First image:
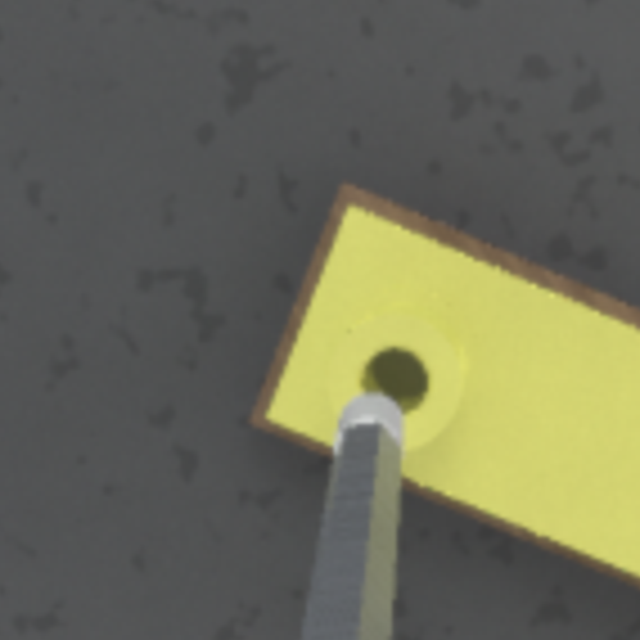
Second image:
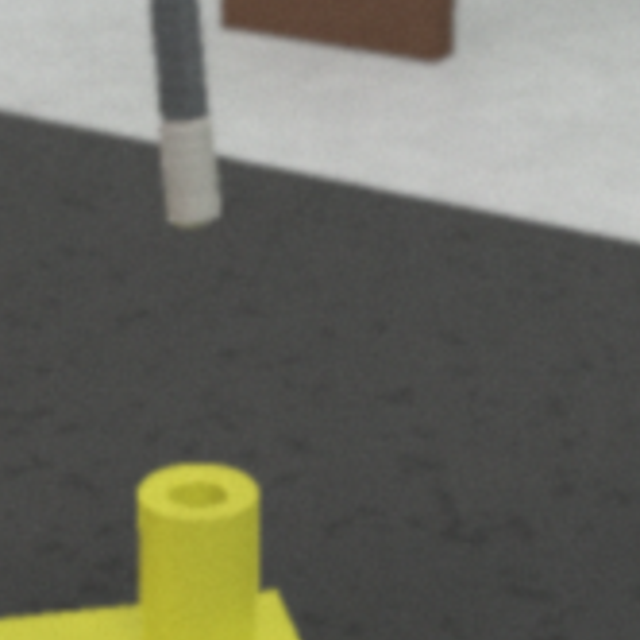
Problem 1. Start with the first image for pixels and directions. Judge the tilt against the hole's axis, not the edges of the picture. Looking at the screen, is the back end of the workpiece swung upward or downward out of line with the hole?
downward
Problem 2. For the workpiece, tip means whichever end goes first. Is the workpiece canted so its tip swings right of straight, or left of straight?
Left
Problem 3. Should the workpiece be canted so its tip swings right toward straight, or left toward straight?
Right
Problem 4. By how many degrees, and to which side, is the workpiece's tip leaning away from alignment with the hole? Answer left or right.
2 degrees, left
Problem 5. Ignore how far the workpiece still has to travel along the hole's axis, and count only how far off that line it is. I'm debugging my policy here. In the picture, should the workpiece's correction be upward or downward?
Upward
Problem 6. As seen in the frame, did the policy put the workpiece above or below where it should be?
Below
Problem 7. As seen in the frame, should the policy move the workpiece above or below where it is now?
Above
